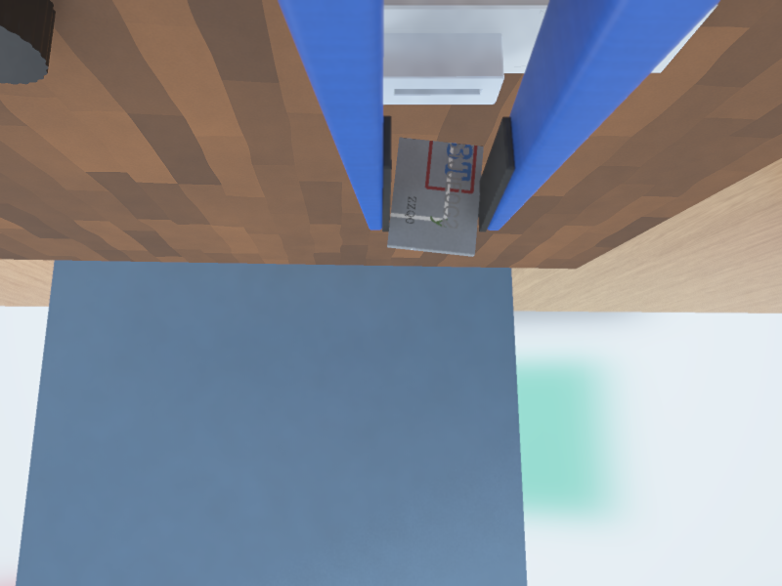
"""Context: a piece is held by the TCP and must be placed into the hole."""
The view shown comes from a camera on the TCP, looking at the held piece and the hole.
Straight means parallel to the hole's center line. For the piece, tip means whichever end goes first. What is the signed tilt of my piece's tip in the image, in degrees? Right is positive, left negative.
6.4°
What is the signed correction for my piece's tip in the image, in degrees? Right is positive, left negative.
-6.4°
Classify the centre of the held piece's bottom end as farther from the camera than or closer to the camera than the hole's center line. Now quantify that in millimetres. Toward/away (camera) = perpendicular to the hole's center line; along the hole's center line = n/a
Farther, 1.2 mm
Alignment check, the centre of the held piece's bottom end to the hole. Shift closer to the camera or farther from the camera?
Closer
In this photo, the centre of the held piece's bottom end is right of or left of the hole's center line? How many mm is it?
Right, 0.6 mm
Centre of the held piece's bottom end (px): (441, 143)
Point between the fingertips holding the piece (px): (433, 210)
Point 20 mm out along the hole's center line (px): (439, 156)
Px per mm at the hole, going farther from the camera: 1.9
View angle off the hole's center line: 58.3°
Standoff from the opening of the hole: 15.3 mm
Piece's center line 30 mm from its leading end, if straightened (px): (443, 244)
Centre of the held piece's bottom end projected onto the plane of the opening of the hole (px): (439, 94)
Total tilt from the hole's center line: 6.4°
